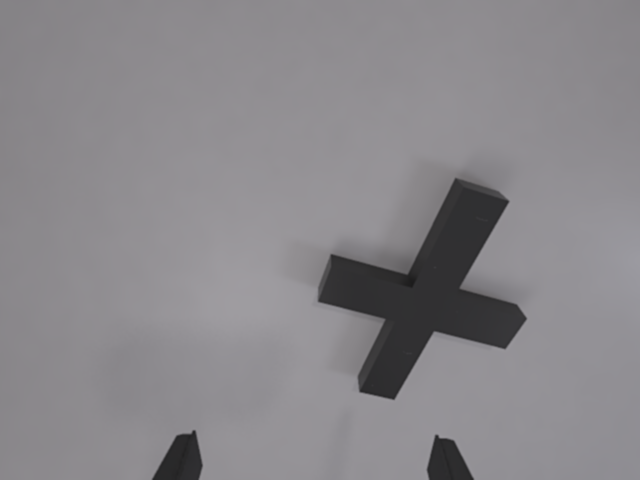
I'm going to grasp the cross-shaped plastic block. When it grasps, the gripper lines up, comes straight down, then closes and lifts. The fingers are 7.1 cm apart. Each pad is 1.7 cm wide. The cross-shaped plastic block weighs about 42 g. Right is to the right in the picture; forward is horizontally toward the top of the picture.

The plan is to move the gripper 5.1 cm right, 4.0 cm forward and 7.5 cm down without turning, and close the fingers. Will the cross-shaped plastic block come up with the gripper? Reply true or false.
true

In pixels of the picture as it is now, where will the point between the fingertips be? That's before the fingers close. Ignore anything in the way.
[436, 227]

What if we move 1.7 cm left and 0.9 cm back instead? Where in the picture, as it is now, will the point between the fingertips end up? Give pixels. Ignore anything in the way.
[263, 466]

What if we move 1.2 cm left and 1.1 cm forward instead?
[275, 425]

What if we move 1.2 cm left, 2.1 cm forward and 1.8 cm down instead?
[278, 357]

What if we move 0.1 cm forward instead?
[315, 447]
